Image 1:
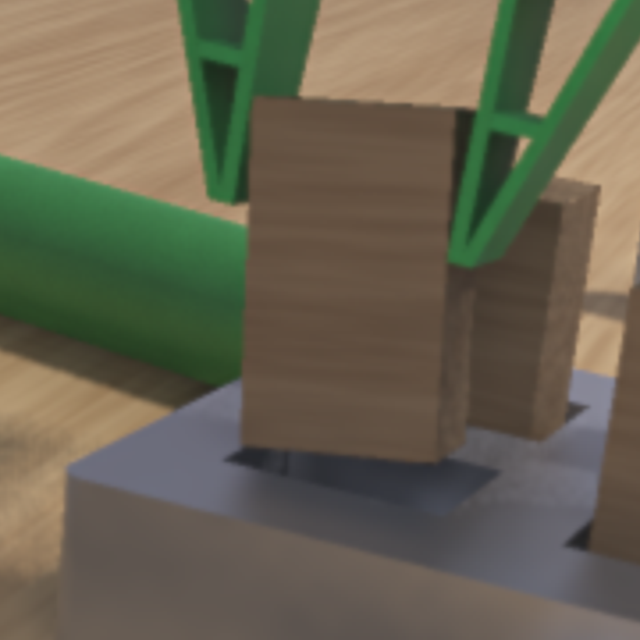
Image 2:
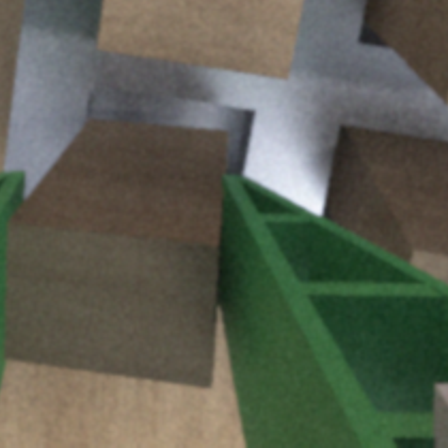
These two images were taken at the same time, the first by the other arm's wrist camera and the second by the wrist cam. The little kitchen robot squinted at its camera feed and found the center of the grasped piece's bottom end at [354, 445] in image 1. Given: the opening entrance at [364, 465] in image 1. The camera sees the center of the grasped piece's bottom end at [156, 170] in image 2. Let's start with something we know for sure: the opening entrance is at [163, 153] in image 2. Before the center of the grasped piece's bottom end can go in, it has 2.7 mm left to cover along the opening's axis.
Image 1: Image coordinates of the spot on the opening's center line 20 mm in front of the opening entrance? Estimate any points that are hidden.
[385, 295]
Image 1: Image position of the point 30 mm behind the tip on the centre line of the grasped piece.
[367, 174]
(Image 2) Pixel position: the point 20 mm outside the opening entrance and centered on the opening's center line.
[160, 224]
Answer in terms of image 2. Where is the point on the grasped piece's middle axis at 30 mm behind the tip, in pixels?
[121, 266]
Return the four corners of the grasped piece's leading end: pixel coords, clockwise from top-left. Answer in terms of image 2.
[89, 118], [228, 130], [224, 223], [86, 209]
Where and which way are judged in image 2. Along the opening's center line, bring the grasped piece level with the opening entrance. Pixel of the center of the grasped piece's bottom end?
[156, 161]
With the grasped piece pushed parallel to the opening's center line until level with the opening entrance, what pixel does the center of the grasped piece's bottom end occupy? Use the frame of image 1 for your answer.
[351, 467]
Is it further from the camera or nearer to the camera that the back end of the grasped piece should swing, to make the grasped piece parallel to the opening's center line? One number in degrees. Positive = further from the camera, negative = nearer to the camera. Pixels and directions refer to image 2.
7
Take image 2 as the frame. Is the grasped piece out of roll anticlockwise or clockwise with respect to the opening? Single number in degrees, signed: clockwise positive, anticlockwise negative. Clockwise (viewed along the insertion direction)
-7
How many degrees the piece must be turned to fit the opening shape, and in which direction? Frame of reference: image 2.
7° clockwise
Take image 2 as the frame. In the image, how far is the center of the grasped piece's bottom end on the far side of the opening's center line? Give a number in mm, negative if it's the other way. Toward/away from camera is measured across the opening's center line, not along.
2
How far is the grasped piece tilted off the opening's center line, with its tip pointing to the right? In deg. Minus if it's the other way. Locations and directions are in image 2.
6
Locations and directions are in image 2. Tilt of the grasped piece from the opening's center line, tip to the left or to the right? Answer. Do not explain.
Right
